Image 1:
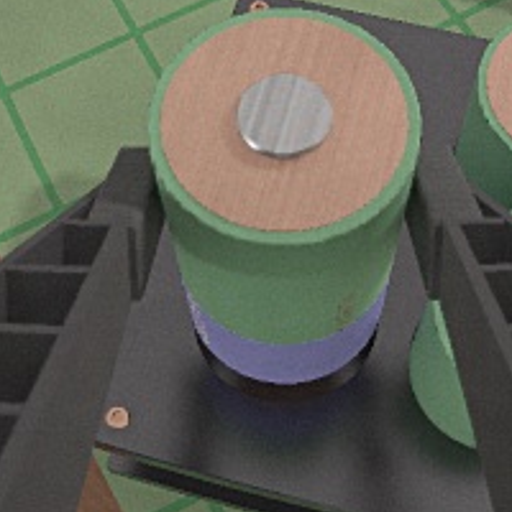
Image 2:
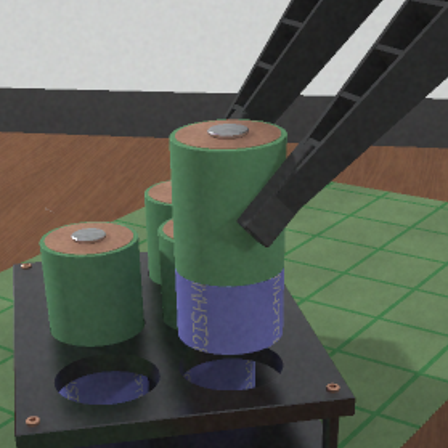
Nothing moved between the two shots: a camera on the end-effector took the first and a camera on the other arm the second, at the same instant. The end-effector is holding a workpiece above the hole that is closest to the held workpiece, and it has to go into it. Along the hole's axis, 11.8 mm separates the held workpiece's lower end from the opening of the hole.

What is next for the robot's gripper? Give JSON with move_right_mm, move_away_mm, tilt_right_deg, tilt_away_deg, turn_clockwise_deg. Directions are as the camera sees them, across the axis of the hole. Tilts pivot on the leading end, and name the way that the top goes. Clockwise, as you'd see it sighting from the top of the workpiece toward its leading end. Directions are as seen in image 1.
{"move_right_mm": 0.0, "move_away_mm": 0.0, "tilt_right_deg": 0, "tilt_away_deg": 0, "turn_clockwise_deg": 0}
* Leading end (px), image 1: [285, 292]
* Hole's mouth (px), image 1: [285, 314]
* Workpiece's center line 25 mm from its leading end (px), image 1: [285, 235]
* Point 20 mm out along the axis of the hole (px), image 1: [285, 275]
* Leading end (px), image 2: [230, 331]
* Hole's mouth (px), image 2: [230, 364]
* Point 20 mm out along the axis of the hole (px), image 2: [230, 307]
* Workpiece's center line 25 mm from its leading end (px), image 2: [229, 256]
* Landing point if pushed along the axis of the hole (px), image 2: [230, 364]
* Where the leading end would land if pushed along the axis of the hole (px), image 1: [285, 314]
